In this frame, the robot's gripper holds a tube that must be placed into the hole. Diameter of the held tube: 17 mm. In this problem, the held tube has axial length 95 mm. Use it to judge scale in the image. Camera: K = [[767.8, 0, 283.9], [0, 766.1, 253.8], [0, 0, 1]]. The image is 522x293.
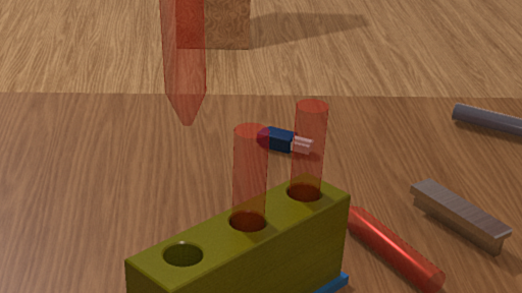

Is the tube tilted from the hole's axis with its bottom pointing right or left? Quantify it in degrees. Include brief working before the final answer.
Bottom at (187, 123)
50 mm back along its center line: (181, 8)
If it were straight, that would be at (185, 7)
The difference has a component of 3.9 px left
At about 2.6 px/mm, that's 3.9 / 2.6 = 1.5 mm
Its top leans asin(1.5 / 50) = 2° that way, so its bottom points right
=> Right, 2 degrees
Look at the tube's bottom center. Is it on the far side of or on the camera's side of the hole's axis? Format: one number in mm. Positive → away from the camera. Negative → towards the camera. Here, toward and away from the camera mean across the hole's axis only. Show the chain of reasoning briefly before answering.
Bottom at (187, 123), hole at (183, 253)
Gap along the axis ≈ 72.0 mm
Pushed straight in, it lands at (188, 259)
Its miss has a component of 5.8 px towards the camera
Scale that way ≈ 1.22 px/mm
Offset = 5.8 / 1.22 = 4.8 mm
=> -4.8
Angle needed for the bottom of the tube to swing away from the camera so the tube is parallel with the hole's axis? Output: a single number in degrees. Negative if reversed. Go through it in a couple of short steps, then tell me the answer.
If it were straight, the tube would be seen about 64° from end-on
It's seen about 62° from end-on
Its top leans 64 - 62 = 2° towards the camera, so its bottom points away from the camera
=> -2
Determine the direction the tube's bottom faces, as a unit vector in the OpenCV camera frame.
[-0.04, 0.79, 0.61]
